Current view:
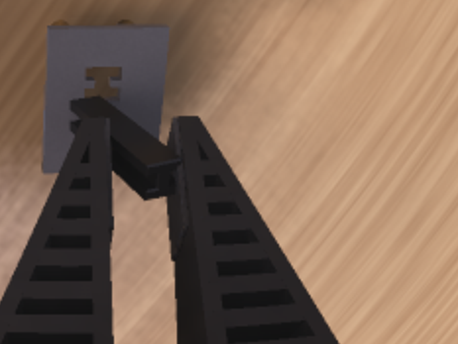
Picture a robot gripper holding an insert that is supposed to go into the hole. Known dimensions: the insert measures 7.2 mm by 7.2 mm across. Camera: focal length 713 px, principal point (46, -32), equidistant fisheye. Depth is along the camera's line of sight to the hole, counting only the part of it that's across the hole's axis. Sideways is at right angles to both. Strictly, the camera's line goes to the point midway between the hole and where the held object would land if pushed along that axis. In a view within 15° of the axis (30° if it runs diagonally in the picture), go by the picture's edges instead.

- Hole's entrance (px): (103, 84)
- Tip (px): (84, 112)
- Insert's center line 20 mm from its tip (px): (123, 146)
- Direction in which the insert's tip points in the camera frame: [-0.34, -0.16, 0.93]
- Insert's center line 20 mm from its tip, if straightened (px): (104, 153)
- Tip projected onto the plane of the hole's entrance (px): (83, 110)
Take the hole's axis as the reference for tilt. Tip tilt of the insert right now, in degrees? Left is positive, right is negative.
+12°
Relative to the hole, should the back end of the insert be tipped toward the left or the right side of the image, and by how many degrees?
Toward the left side, 12 degrees
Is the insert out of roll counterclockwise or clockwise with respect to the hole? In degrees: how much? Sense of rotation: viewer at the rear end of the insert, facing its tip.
3° counterclockwise
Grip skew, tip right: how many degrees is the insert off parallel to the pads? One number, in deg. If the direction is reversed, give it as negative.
-22
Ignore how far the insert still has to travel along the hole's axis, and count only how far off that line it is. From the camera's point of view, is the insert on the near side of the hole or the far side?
The far side.
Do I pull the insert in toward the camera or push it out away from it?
Pull it in toward the camera, 3.5 mm.
